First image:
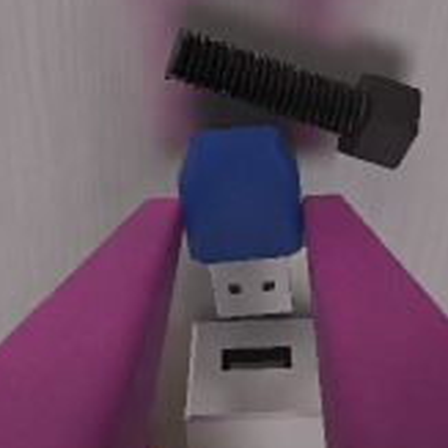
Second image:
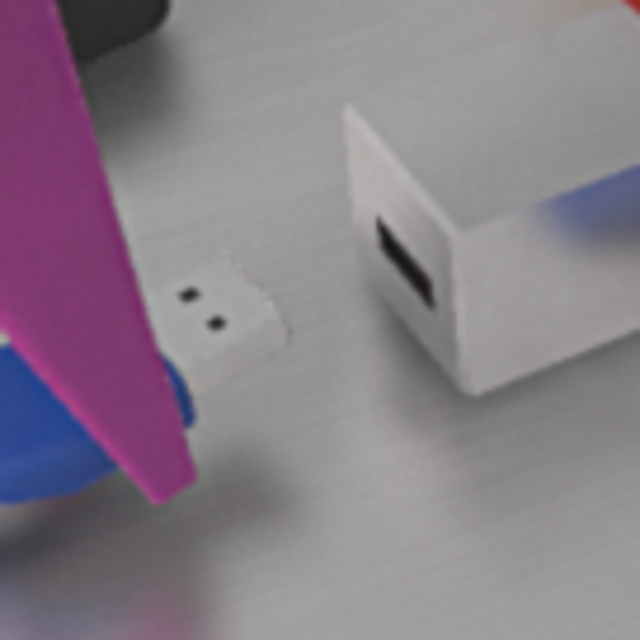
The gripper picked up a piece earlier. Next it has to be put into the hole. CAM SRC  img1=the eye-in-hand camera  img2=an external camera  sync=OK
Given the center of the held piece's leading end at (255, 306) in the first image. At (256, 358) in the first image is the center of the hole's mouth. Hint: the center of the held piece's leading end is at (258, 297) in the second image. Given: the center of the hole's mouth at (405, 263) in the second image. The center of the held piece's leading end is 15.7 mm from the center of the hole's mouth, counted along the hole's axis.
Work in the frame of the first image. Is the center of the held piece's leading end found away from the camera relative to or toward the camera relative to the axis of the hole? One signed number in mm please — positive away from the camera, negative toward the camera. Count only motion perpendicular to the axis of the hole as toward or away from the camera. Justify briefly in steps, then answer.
The first image: tip at (255, 306), hole at (256, 358)
The second image: tip at (258, 297), hole at (405, 263)
Let g be the gap along the axis, d the offset away from the first image's camera, and s the offset to the right in the first image
s ≈ 0.1 mm
In the first image it looks 8.1 mm out along the axis: 0.65 g + 0.76 d = 8.1
In the second image it looks 14.4 mm out along the axis: 0.95 g + 0.21 d + 0.23 s = 14.4
Solving: g = 15.8 mm, d = -2.8 mm
Answer: -2.8
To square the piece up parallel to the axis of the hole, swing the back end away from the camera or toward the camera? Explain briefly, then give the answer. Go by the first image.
Tip at (255, 306)
30 mm back along its center line: (234, 144)
If it were straight, that would be at (250, 156)
The difference has a component of 14.1 px away from the camera
At about 3.99 px/mm, that's 14.1 / 3.99 = 3.5 mm
Its back end leans asin(3.5 / 30) = 7° that way, so its tip points toward the camera
Answer: Toward
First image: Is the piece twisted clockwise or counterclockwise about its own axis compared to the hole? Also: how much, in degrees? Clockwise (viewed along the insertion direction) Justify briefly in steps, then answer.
Across its tip, its midline runs from (218, 310) to (292, 303)
Matched to the hole, that would run from (218, 310) to (292, 303)
So it's rolled about 0°
Answer: 0°
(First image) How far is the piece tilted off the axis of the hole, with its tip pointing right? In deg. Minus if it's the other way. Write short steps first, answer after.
Tip at (255, 306)
30 mm back along its center line: (234, 144)
If it were straight, that would be at (250, 156)
The difference has a component of 16.0 px left
At about 6.99 px/mm, that's 16.0 / 6.99 = 2.3 mm
Its back end leans asin(2.3 / 30) = 4° that way, so its tip points right
Answer: 4
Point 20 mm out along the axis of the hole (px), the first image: (253, 275)
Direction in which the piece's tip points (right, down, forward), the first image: [0.07, 0.88, 0.46]
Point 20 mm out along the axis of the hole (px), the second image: (221, 335)
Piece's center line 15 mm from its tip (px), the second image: (122, 372)
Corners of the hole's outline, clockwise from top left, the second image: (375, 212), (432, 279), (435, 315), (379, 248)
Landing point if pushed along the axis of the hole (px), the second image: (402, 241)
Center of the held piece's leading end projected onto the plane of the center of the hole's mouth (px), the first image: (257, 371)
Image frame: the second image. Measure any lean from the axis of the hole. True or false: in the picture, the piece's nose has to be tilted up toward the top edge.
False
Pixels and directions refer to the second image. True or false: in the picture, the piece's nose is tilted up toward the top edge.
True
